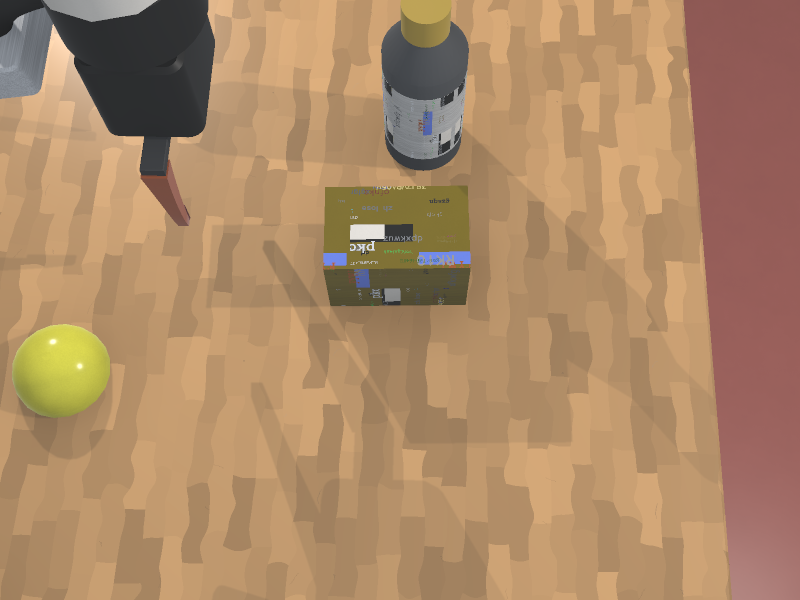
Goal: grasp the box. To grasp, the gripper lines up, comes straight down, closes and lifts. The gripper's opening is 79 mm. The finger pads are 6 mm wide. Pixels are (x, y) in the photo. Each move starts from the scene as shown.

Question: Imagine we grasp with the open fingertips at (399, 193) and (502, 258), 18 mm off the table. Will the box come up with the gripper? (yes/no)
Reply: no

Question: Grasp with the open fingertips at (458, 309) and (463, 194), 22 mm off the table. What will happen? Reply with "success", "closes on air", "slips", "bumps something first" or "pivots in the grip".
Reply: success

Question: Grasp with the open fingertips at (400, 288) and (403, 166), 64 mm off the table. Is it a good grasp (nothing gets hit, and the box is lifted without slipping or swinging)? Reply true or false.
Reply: false
